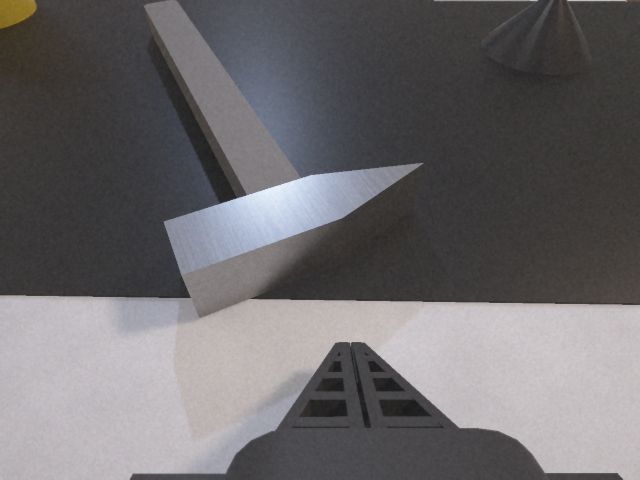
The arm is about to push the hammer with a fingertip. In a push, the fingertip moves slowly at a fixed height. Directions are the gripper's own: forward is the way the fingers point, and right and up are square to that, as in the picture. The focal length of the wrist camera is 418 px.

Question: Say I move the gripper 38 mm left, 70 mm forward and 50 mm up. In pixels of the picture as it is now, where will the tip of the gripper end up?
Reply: (261, 184)

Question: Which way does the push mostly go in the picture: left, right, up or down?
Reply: up

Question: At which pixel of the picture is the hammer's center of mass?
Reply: (272, 206)

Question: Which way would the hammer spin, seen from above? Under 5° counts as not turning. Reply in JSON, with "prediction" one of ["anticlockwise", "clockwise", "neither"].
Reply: {"prediction": "neither"}
